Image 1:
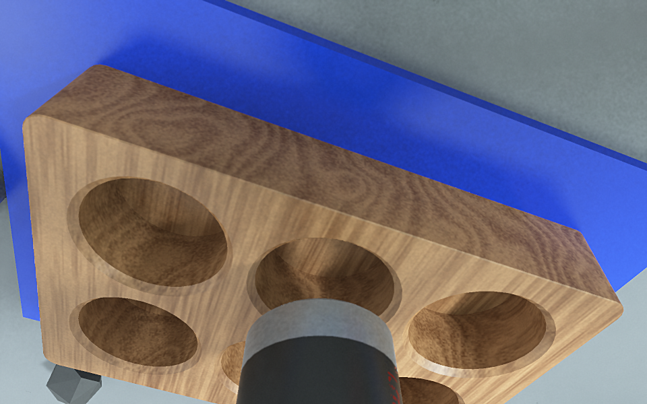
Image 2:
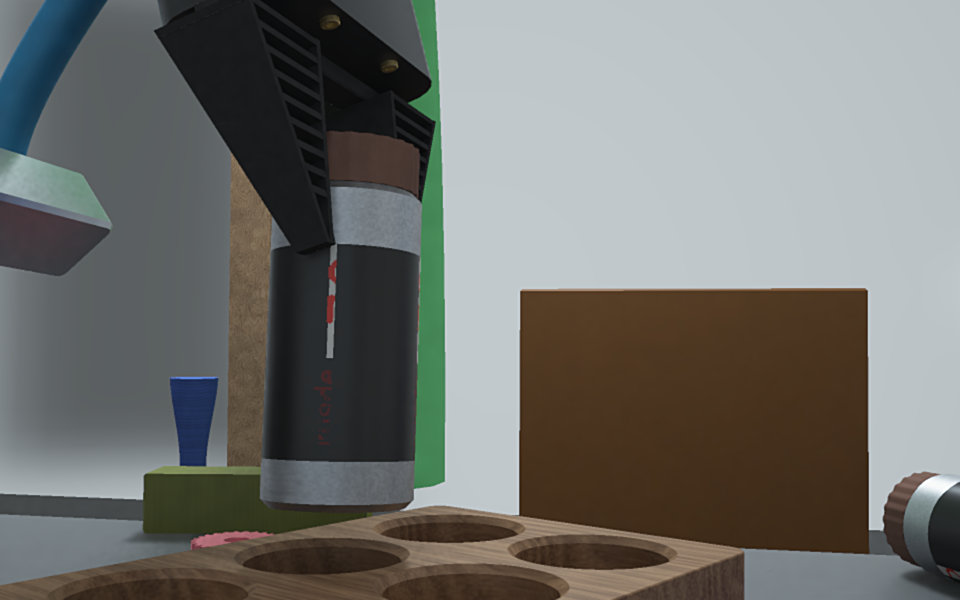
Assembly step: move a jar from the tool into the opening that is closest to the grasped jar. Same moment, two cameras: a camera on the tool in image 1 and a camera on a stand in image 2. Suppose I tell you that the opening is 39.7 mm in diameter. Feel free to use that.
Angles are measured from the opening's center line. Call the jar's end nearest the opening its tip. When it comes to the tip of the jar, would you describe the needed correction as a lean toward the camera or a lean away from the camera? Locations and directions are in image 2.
Away
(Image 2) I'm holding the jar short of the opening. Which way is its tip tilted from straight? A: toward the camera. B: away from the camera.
A
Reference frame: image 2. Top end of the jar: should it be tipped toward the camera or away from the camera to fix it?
toward
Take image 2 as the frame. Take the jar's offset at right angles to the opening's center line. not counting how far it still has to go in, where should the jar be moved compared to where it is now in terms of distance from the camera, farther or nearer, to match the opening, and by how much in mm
farther, 1.9 mm
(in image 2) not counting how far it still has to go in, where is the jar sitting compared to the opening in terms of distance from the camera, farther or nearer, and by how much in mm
nearer, 1.9 mm
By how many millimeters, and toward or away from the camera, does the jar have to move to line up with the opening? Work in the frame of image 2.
1.9 mm away from the camera.
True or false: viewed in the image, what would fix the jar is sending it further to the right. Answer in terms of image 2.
False
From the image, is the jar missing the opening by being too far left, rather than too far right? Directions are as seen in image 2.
No
